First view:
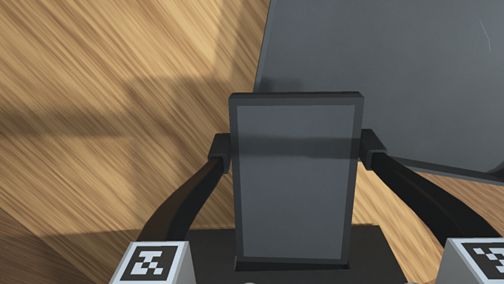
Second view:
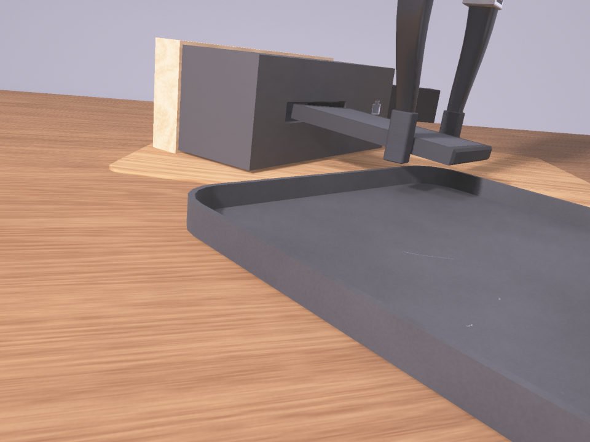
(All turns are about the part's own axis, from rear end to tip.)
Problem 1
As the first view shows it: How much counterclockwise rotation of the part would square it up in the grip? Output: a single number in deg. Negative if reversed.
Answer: 2

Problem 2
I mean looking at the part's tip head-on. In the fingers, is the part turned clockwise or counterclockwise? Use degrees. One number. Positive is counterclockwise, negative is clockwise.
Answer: 2

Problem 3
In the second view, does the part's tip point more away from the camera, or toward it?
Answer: away
